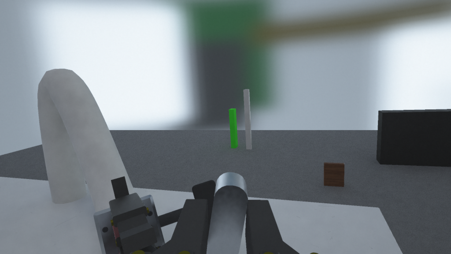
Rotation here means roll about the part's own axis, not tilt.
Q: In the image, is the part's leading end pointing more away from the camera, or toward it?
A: Away
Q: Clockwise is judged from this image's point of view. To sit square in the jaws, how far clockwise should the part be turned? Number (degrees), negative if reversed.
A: -8
